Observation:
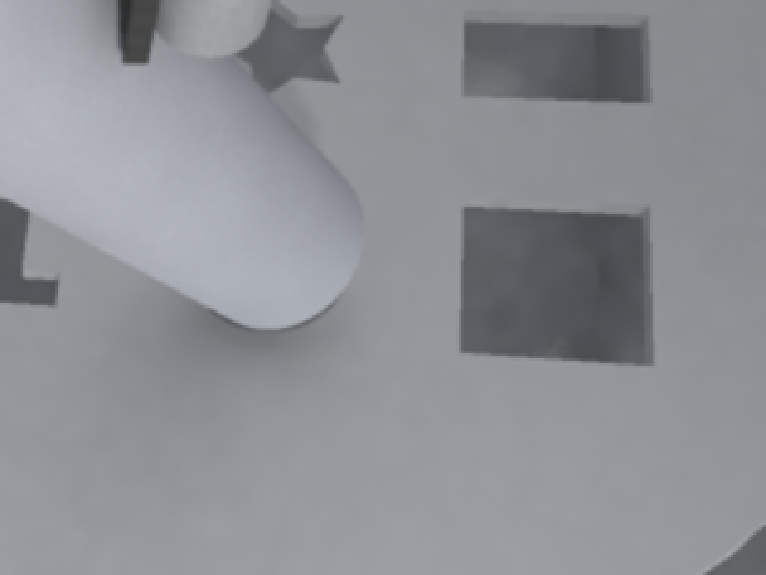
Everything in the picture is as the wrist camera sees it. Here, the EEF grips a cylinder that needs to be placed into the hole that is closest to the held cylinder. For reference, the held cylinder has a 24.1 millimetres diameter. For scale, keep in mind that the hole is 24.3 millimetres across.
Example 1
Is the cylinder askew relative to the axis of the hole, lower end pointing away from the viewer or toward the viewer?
Away

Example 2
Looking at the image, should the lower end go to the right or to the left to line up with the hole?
Left

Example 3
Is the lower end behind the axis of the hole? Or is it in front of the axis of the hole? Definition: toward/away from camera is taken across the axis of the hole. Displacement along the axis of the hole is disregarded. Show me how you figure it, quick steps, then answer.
Lower end at (279, 245), hole at (267, 261)
Gap along the axis ≈ 8.9 mm
Pushed straight in, it lands at (268, 279)
Its miss has a component of 17.4 px toward the viewer
Scale that way ≈ 5.82 px/mm
Offset = 17.4 / 5.82 = 3.0 mm
Answer: In front

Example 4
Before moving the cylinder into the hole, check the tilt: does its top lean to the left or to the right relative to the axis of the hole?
Left

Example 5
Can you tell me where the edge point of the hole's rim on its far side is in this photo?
(287, 195)
